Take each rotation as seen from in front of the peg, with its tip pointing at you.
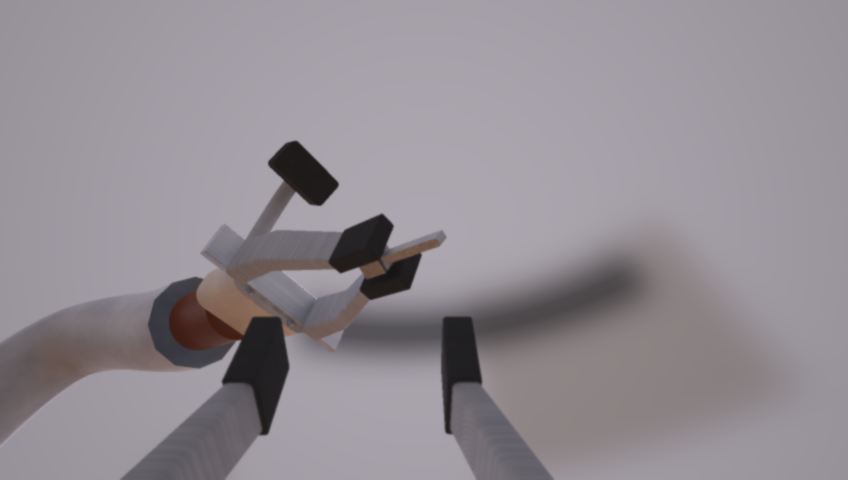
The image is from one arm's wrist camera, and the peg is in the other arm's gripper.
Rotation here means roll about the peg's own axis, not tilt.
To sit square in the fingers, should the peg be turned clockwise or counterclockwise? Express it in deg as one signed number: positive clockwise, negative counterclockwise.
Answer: -18
